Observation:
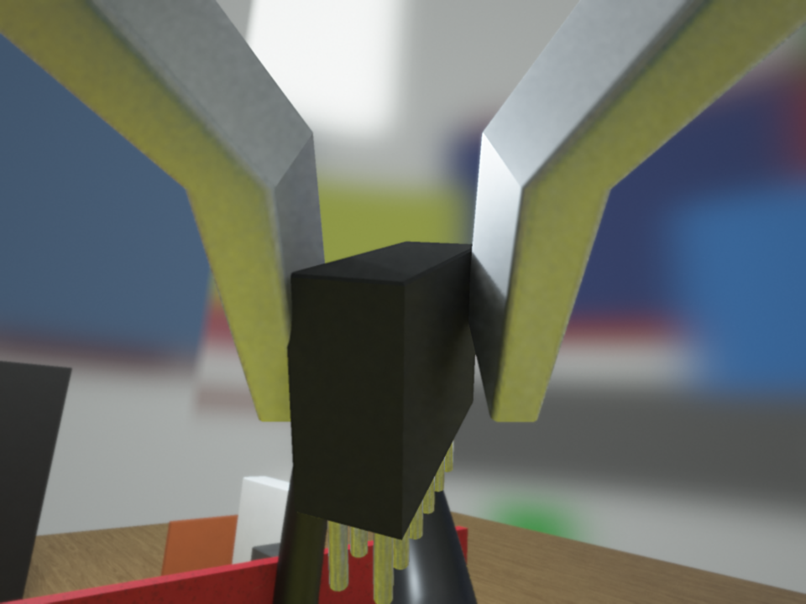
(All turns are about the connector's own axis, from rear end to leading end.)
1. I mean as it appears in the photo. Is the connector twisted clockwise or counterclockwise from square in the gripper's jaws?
Clockwise
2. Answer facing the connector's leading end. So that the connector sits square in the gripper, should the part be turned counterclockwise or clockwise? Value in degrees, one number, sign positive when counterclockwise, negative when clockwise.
-20
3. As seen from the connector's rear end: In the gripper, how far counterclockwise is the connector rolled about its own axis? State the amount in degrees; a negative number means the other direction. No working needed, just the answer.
-20
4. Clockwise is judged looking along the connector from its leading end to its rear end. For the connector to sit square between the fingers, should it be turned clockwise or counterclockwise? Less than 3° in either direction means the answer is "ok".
Clockwise
